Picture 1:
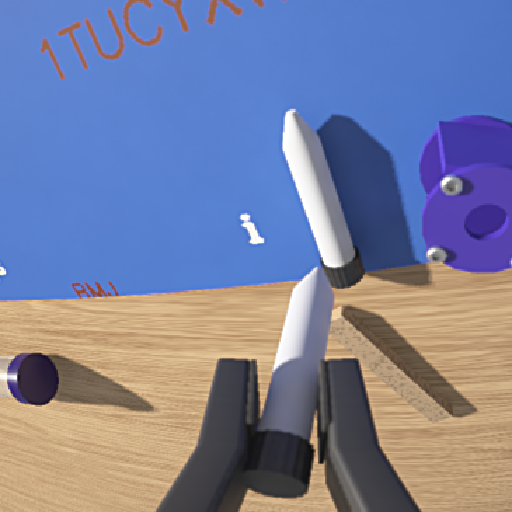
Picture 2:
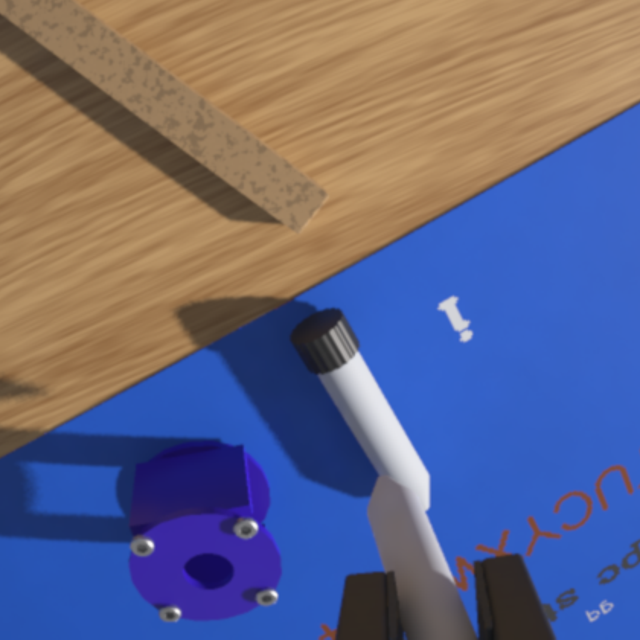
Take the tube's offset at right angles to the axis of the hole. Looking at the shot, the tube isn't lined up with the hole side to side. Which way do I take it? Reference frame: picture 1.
Right
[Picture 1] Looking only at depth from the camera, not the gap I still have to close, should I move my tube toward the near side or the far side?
Toward the near side.
